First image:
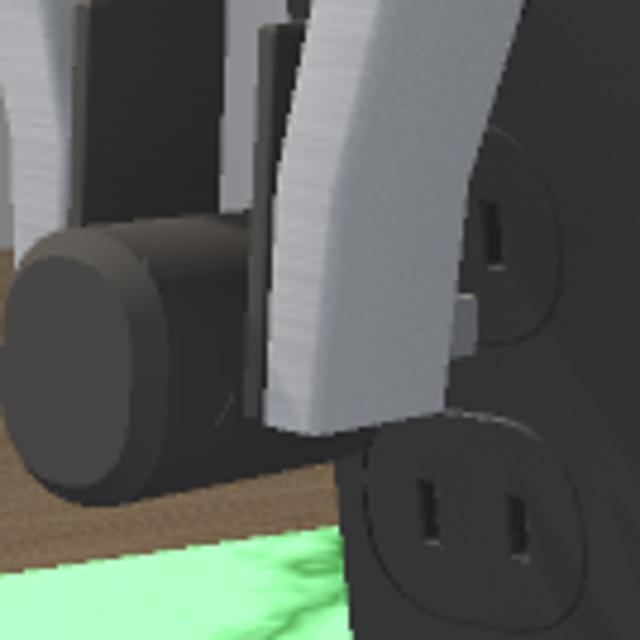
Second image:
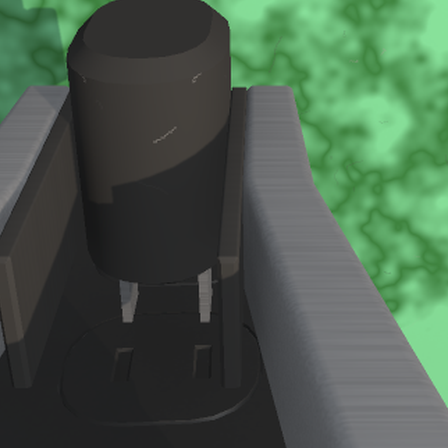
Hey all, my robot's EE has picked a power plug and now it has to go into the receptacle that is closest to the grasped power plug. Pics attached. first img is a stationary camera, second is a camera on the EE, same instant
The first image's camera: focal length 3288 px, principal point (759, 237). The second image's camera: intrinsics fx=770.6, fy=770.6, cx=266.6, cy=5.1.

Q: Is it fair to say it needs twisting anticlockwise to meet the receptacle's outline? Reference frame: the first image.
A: Yes
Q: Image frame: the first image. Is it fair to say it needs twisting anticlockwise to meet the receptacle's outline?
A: Yes
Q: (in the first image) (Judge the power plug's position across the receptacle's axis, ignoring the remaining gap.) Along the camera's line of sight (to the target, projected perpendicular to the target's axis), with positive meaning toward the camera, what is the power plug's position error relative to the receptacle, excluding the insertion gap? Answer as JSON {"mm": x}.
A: {"mm": -3}
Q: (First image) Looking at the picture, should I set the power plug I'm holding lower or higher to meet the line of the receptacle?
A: higher
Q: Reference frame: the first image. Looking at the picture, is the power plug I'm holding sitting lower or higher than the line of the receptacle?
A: lower
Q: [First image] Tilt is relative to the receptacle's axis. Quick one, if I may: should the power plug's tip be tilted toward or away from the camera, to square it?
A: Toward
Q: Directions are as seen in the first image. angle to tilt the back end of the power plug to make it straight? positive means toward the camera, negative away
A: -3.2°
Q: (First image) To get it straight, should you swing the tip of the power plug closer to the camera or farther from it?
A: closer
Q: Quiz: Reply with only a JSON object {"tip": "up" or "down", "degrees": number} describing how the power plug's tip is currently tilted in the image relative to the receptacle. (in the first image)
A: {"tip": "down", "degrees": 8.0}
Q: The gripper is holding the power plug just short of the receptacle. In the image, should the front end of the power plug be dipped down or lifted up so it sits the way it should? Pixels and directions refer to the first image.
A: up
